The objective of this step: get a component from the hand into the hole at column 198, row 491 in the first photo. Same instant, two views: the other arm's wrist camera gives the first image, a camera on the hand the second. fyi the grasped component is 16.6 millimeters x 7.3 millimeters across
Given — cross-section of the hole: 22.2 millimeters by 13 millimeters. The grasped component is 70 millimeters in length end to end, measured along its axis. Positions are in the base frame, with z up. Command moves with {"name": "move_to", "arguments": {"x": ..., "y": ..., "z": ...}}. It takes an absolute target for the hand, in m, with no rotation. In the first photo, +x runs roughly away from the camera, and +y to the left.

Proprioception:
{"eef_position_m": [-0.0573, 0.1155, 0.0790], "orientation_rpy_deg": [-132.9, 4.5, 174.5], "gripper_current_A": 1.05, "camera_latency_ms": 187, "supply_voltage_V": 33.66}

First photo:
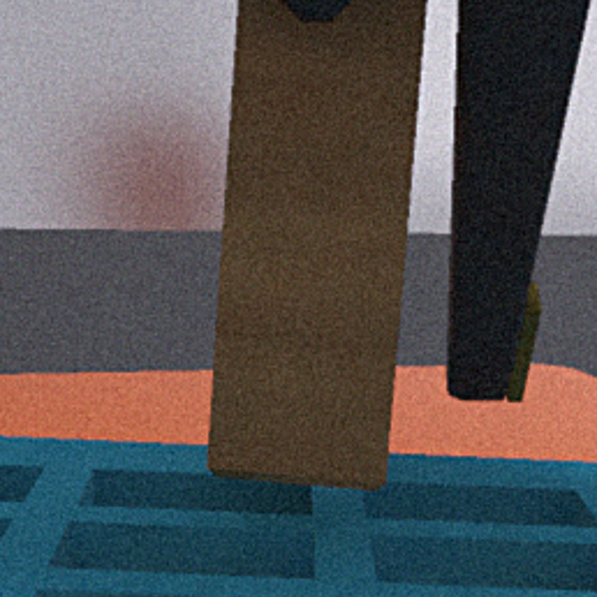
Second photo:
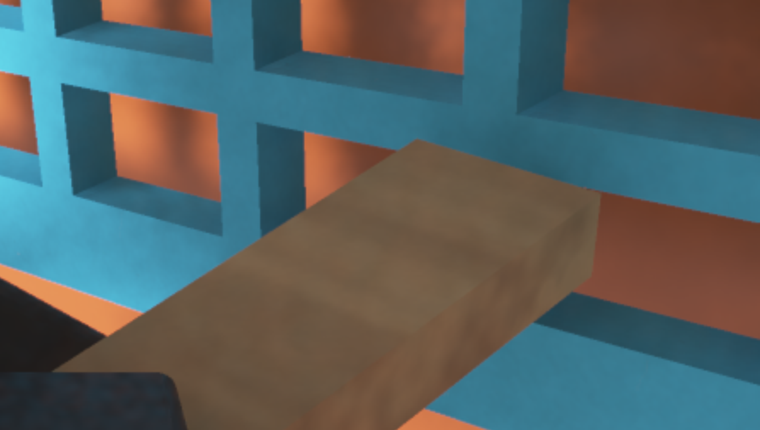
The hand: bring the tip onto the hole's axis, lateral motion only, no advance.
{"name": "move_to", "arguments": {"x": -0.0516, "y": 0.1250, "z": 0.0790}}
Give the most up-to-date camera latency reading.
187 ms
